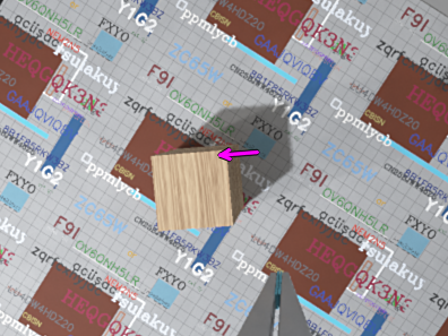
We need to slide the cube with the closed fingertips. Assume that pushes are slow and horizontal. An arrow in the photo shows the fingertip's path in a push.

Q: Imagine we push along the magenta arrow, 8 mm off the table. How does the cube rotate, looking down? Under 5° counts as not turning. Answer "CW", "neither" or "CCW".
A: CCW
